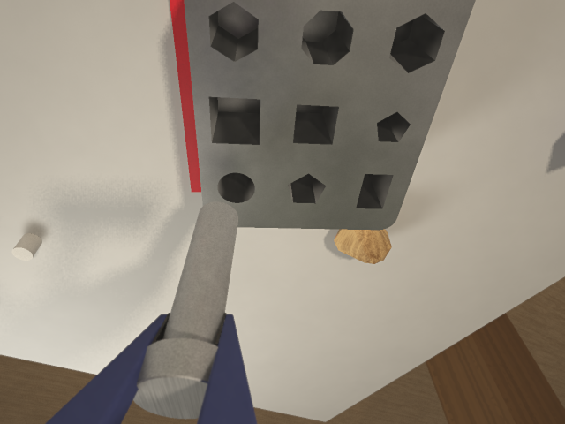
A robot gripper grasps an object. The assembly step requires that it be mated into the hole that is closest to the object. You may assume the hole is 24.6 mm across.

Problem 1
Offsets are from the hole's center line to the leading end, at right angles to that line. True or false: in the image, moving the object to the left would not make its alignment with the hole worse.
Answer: False
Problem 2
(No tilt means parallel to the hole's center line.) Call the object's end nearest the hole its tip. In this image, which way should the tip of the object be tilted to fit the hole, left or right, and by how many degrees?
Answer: Left, 2.8 degrees
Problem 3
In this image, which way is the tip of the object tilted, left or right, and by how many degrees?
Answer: Right, 2.8 degrees
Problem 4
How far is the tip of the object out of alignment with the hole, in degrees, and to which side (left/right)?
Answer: 2.8 degrees, right
